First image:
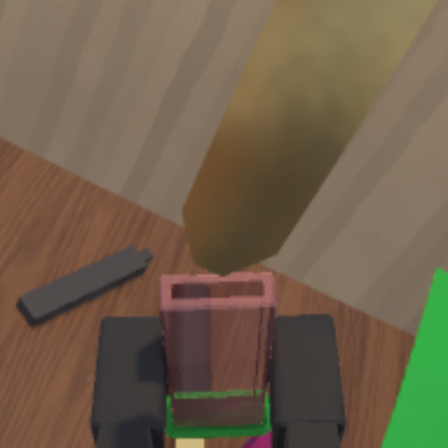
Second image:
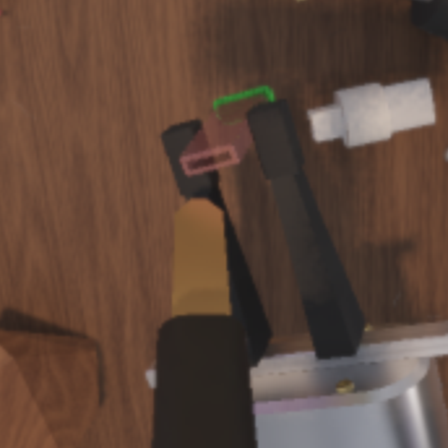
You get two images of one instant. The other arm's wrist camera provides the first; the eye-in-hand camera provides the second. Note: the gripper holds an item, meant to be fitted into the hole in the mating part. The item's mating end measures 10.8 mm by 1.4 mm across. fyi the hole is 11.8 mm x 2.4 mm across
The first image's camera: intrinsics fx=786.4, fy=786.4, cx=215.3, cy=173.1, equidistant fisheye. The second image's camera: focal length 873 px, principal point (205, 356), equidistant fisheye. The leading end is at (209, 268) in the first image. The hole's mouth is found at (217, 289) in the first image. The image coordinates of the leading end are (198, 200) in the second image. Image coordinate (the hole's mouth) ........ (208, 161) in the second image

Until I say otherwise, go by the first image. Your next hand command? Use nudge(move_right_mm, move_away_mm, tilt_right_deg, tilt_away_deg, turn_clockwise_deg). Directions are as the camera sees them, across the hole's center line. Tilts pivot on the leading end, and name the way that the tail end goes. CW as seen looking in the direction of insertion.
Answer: nudge(0.9, 4.9, -17, 2, -20)
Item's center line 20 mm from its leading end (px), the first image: (270, 155)
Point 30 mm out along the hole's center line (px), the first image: (216, 120)
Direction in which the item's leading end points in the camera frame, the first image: [-0.29, 0.61, 0.74]
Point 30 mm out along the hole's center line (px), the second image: (171, 217)
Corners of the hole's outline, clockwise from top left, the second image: (185, 162), (228, 151), (232, 159), (189, 170)
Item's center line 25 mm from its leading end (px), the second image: (199, 248)
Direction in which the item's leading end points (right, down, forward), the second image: [-0.02, -0.56, 0.83]
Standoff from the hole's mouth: 11.9 mm
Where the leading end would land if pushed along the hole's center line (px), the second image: (211, 179)
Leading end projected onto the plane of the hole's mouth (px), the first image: (210, 323)
